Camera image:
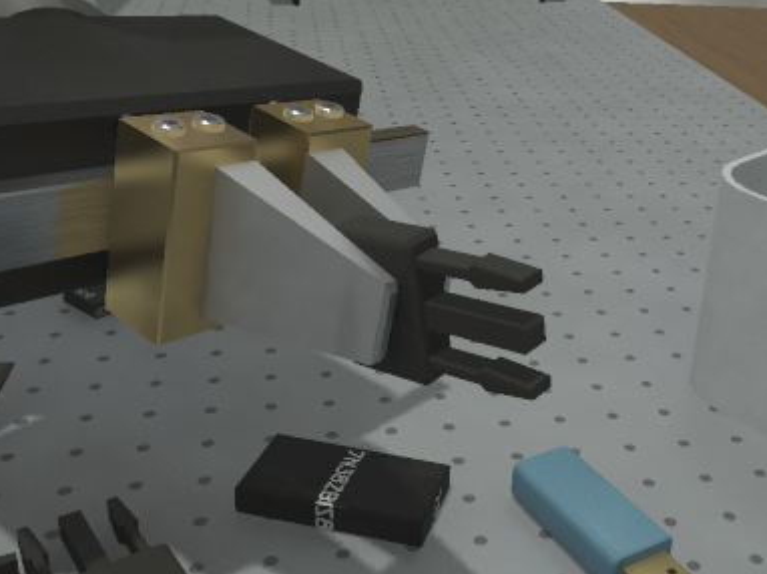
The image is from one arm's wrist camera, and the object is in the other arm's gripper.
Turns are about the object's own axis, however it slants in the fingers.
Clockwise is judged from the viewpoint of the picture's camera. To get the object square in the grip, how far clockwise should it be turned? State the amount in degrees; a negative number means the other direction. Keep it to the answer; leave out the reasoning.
9
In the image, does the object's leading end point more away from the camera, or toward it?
Toward
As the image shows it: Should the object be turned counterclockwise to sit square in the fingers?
No
